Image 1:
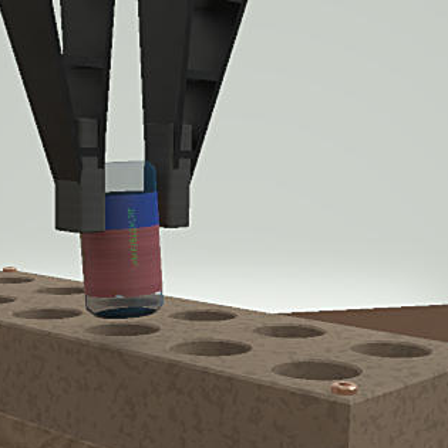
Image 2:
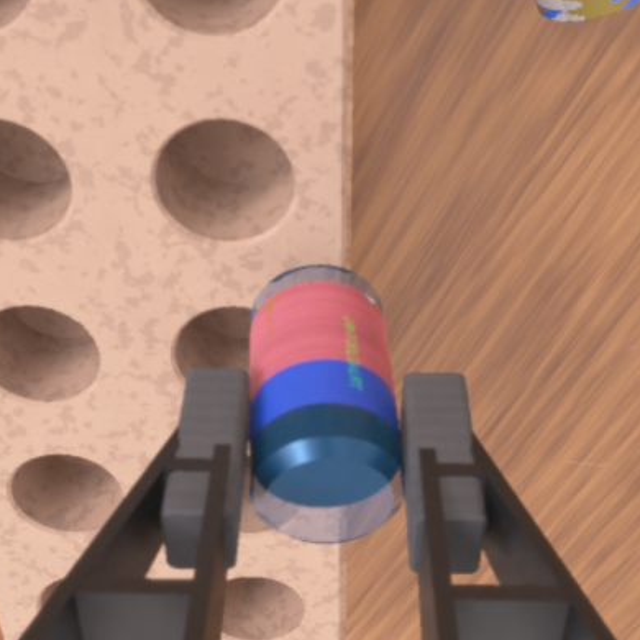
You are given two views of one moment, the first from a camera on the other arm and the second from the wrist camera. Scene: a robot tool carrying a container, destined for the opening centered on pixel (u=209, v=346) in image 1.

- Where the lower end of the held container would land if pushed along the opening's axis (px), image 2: (317, 278)
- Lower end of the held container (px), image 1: (125, 312)

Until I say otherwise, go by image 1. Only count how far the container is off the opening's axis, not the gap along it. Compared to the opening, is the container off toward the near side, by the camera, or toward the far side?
Toward the far side, 2 mm.

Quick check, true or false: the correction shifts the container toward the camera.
True
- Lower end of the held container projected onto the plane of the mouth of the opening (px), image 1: (125, 344)
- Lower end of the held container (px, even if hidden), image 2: (316, 309)

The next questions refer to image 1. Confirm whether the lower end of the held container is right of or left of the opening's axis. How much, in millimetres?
Left, 23 mm
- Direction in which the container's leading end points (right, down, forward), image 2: [-0.05, -0.63, 0.77]
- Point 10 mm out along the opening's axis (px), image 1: (210, 311)

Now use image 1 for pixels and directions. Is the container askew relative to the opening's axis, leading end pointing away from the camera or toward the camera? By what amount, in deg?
Away, 1 degree
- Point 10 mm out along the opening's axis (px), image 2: (219, 217)

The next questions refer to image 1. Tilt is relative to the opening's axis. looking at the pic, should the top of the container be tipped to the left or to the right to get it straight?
right
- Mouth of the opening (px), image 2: (224, 184)

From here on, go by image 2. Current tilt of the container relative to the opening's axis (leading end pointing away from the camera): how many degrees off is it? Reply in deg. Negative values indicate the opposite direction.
-2

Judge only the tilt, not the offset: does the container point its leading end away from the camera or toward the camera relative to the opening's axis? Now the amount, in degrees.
Toward, 2 degrees
